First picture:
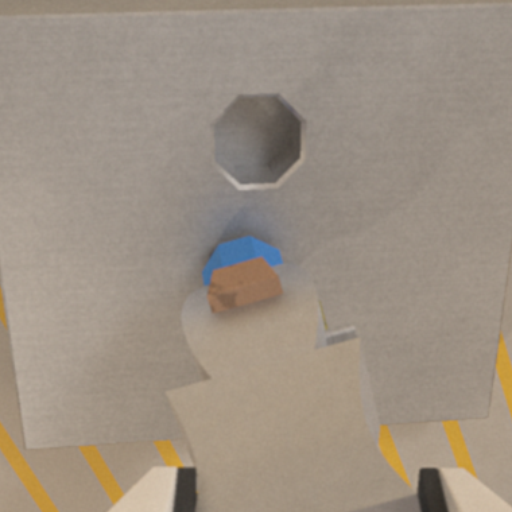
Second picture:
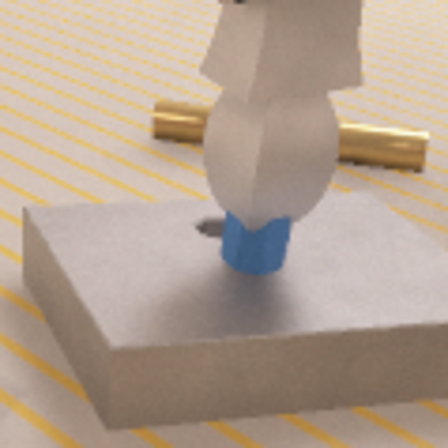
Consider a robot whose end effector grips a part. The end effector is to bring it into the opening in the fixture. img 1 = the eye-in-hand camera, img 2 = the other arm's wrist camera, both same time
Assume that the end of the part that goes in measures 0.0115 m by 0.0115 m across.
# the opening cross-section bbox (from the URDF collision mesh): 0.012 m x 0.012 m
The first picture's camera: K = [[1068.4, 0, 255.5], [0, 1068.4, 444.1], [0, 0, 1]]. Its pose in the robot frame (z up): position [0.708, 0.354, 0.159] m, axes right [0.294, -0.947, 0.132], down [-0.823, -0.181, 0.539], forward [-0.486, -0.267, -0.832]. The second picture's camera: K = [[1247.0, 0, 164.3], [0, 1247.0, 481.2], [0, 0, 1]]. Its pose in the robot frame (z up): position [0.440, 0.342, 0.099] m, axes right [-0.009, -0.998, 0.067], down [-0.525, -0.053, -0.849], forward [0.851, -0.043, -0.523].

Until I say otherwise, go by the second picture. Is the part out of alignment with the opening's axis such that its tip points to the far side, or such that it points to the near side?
far side
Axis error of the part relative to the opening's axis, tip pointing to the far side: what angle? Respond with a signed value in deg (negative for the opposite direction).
+6
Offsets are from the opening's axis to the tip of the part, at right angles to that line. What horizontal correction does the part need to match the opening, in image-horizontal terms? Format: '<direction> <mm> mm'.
left 5 mm
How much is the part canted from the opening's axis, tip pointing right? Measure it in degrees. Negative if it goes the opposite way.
-2
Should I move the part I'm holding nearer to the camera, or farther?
I should move it farther.
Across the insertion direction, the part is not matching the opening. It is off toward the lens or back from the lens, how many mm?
Toward the lens, 18 mm.
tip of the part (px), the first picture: (243, 270)
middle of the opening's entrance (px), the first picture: (258, 142)
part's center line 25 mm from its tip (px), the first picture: (266, 369)
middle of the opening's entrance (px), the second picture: (229, 228)
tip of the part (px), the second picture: (252, 260)
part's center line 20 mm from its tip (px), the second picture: (269, 156)
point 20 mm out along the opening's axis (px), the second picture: (239, 125)
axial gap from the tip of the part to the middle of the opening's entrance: 1 mm
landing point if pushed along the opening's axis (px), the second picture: (252, 264)
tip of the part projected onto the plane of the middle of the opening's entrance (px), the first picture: (242, 268)
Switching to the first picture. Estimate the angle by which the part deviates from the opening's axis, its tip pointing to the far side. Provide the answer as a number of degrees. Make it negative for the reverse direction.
-6
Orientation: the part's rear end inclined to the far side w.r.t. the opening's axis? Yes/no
yes
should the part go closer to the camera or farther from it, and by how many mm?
closer to the camera, 17 mm
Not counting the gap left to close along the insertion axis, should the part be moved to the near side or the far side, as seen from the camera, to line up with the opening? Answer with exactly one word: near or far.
near
